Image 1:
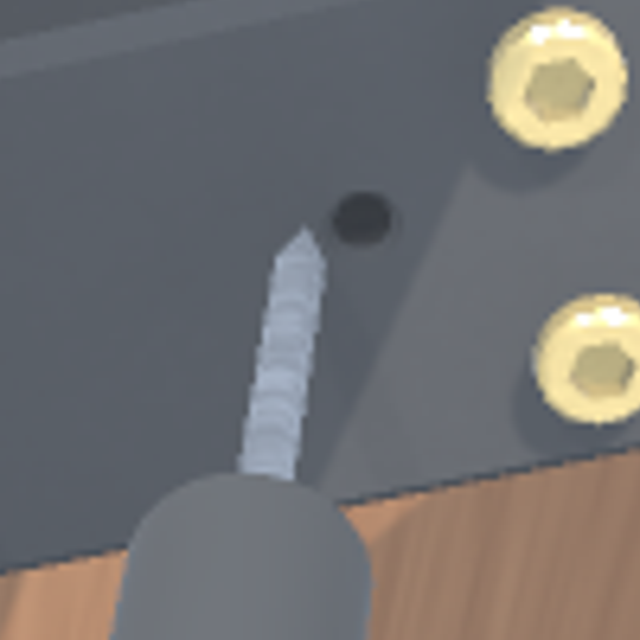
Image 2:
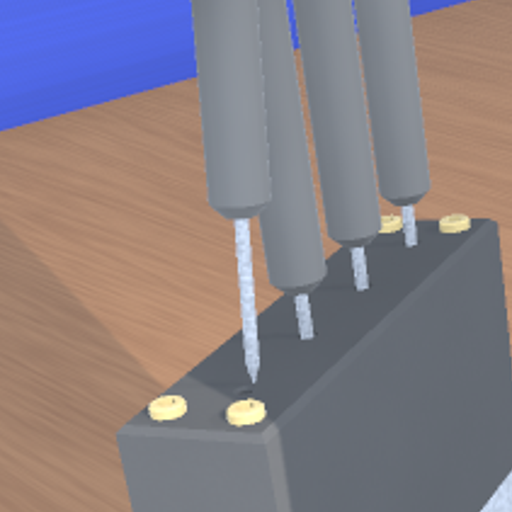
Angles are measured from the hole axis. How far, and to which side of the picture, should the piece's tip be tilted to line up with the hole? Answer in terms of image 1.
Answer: 7° to the left

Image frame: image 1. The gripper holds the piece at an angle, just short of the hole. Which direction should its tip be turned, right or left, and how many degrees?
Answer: Left, 7 degrees

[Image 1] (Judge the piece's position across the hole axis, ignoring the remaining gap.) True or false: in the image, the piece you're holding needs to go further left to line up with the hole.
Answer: False

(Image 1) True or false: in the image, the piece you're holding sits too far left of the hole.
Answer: True
